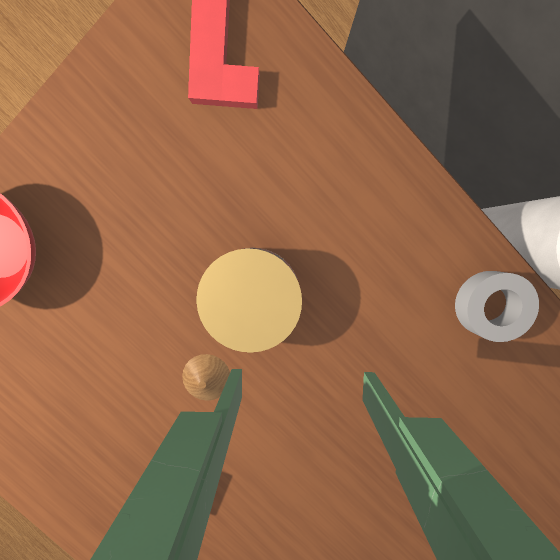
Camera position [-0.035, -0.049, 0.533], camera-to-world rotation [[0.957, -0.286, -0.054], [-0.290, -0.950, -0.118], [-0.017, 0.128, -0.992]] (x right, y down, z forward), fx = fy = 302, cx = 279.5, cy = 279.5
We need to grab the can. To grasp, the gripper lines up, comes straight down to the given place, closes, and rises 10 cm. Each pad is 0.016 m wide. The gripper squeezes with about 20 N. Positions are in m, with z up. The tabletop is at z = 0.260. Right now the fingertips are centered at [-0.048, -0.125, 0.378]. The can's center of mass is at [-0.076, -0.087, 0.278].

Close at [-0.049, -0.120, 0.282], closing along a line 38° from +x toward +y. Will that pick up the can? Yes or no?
No
